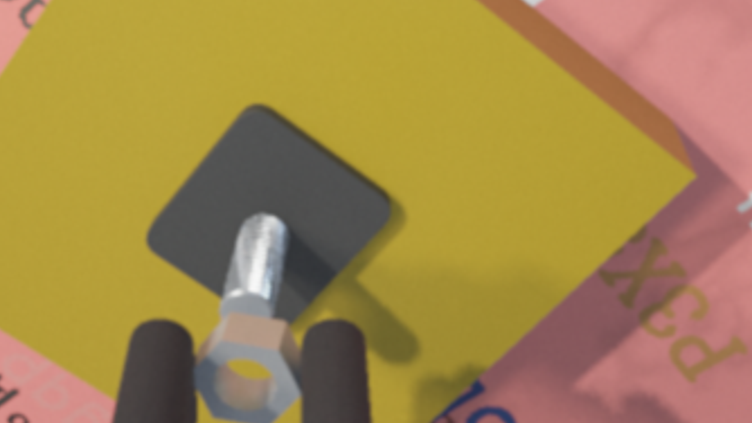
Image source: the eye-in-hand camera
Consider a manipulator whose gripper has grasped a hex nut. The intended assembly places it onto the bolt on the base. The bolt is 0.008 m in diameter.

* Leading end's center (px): (254,354)
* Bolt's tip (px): (245,314)
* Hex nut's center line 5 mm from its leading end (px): (247,376)
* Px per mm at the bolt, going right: 6.9
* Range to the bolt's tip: 17.2 cm
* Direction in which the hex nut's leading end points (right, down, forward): [0.11, -0.49, 0.87]
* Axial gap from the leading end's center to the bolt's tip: 13.0 mm
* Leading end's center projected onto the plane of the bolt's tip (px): (265,301)
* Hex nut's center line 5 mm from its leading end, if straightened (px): (249,376)

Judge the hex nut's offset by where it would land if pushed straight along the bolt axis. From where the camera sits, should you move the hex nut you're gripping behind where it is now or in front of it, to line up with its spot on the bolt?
Behind

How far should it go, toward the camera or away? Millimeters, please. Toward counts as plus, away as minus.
-2.9 mm
